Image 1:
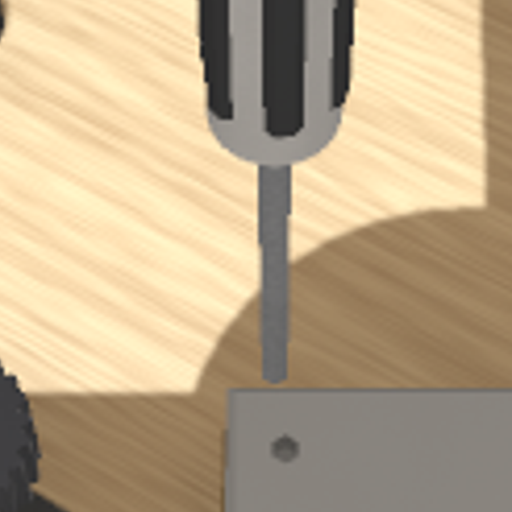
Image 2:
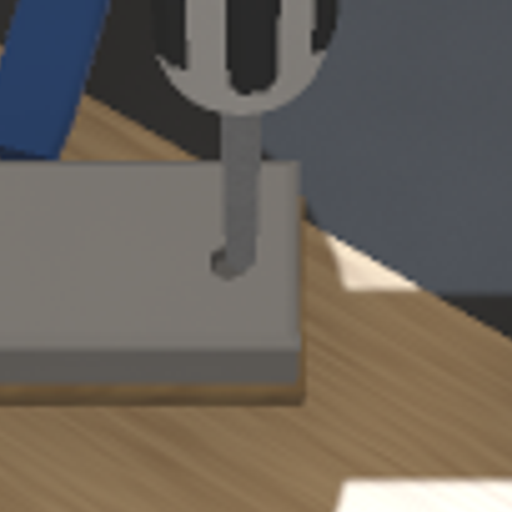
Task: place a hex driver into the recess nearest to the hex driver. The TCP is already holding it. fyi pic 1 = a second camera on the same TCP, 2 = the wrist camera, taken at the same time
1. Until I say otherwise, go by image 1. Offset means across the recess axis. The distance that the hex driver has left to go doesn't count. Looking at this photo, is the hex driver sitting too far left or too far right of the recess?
It's sitting too far left.
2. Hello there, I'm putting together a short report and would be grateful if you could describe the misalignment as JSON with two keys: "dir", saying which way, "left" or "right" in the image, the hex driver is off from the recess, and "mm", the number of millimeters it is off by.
{"dir": "left", "mm": 2}
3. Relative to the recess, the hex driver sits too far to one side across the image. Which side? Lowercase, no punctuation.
left
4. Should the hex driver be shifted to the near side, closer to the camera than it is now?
Yes
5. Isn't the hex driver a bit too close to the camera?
No
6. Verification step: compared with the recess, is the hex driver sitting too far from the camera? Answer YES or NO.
YES
